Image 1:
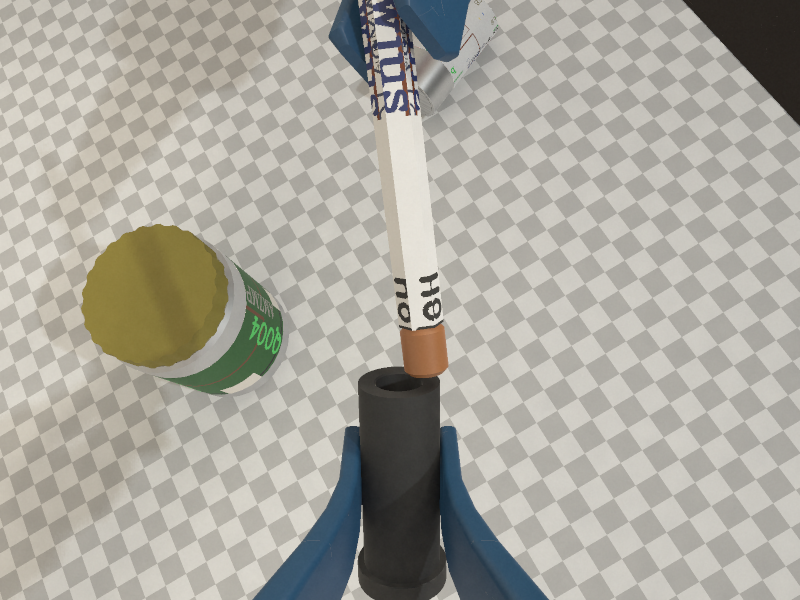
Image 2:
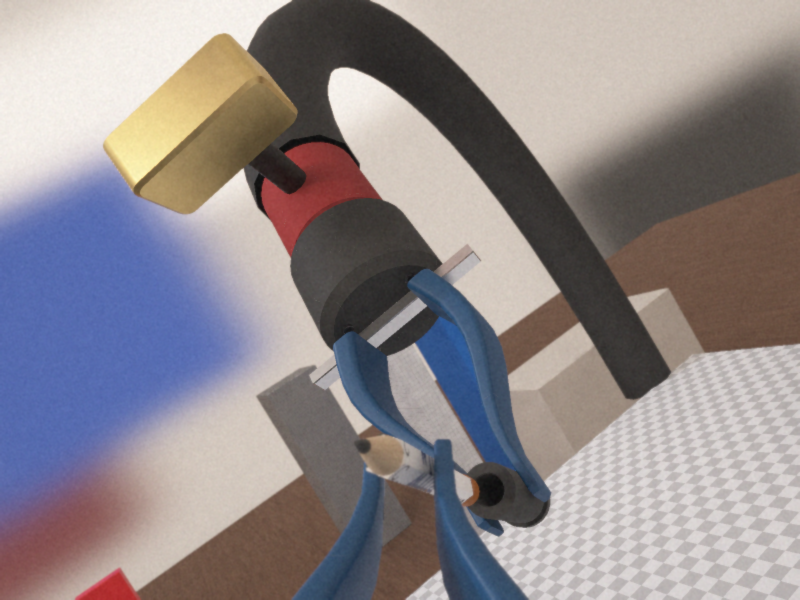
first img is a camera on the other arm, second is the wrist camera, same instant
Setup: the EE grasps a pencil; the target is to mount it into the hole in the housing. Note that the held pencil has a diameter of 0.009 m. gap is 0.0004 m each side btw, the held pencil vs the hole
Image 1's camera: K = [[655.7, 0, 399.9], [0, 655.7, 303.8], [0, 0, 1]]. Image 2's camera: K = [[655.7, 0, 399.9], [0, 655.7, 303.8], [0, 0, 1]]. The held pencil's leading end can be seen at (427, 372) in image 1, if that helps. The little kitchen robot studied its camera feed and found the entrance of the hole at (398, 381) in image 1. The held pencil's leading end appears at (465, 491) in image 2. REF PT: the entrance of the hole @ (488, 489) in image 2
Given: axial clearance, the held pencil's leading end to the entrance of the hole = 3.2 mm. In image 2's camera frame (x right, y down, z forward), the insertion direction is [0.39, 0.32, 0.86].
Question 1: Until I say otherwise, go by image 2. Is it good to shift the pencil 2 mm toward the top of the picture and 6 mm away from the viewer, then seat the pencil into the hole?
Not yet. That move goes the wrong way. Tilt the pencil's rear end 2.2° toward the bottom of the picture and 6.5° away from the viewer, pivoting on its leading end. Shift the pencil 2 mm toward the top of the picture and 6 mm toward the viewer. Then guide it straight in.
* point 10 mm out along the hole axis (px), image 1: (398, 335)
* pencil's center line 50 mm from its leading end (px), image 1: (397, 118)
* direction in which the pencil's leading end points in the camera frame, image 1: [0.12, 0.97, 0.21]
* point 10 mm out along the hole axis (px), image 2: (479, 487)
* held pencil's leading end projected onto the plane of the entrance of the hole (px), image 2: (468, 492)
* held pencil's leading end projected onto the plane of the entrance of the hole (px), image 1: (427, 386)
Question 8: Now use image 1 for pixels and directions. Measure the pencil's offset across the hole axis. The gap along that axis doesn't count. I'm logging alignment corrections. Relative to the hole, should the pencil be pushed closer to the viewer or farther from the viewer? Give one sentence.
It should be pushed farther from the viewer.
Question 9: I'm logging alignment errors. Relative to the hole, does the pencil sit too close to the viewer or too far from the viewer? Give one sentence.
It sits too close to the viewer.
